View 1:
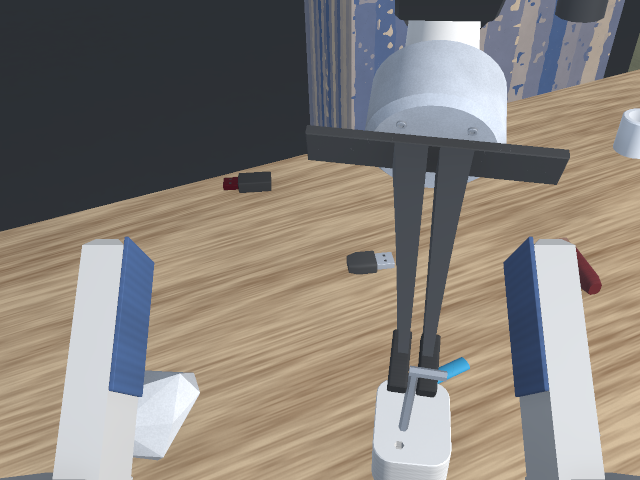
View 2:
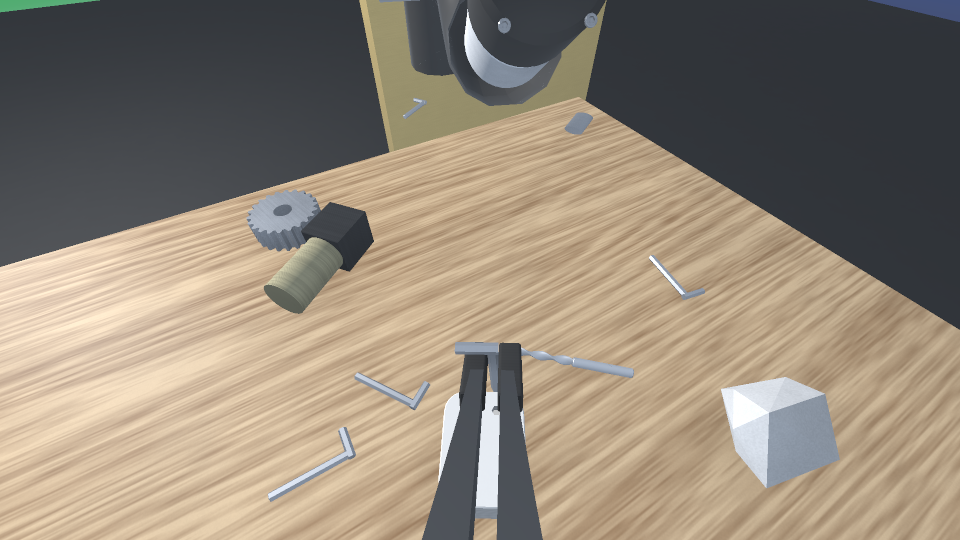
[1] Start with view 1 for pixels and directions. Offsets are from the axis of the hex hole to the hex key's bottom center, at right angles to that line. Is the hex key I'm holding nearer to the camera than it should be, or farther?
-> It's nearer than it should be.

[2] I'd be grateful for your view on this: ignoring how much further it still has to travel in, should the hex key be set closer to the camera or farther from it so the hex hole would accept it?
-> farther

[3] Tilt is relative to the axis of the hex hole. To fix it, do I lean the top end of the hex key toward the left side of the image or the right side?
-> Left side

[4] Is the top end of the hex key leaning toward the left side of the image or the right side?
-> Right side

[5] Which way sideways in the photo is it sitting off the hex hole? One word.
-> right

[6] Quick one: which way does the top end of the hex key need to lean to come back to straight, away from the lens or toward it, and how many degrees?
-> Toward the lens, 3.7°
